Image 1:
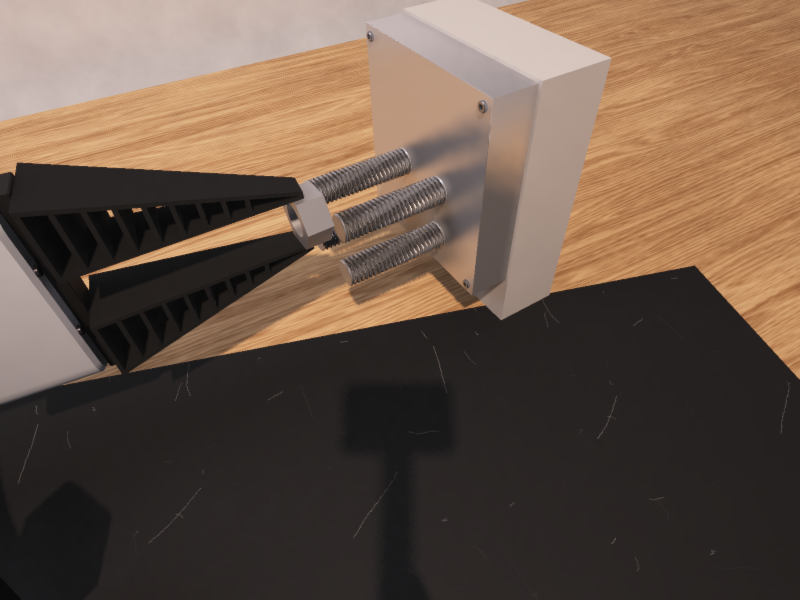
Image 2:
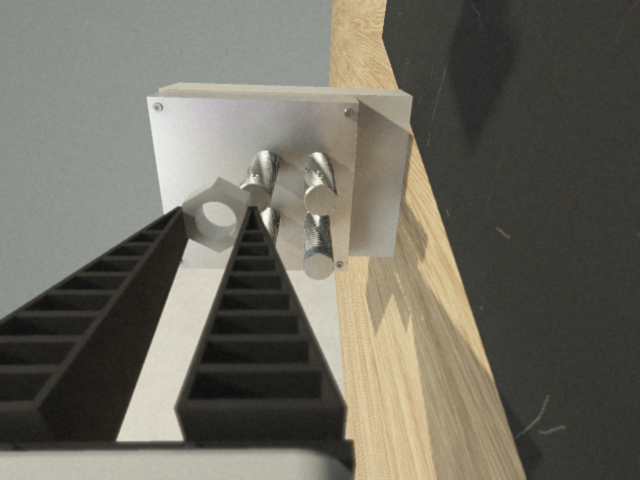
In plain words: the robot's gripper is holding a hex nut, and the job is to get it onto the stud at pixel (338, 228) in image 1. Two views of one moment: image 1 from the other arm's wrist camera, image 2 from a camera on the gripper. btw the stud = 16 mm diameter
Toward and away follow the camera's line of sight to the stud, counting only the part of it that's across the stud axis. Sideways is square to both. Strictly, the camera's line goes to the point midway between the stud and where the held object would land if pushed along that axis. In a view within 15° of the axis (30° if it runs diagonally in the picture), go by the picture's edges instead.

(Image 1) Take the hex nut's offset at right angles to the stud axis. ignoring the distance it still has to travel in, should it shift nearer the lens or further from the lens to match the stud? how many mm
further from the lens, 6 mm

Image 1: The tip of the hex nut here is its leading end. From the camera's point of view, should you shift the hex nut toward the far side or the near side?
The far side

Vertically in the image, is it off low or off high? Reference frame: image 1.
High

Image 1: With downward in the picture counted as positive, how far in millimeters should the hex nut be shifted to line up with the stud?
+11 mm

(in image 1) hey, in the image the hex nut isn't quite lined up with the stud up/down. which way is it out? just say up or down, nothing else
up
